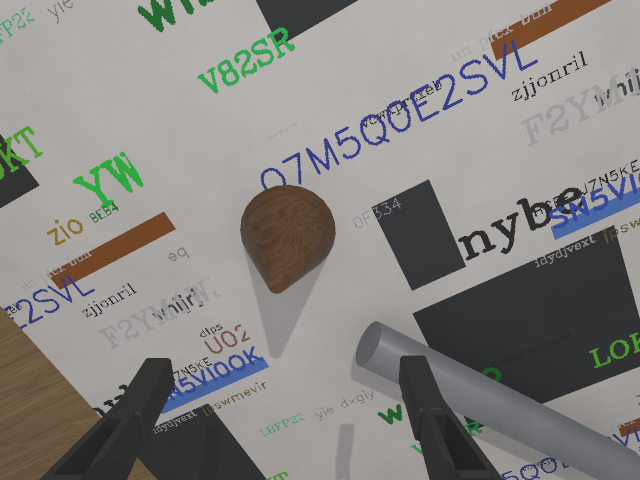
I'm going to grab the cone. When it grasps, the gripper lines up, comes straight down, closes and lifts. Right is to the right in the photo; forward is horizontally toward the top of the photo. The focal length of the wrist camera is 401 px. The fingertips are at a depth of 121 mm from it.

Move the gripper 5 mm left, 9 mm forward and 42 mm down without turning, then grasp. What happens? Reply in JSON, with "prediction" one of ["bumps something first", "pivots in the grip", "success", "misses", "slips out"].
{"prediction": "success"}
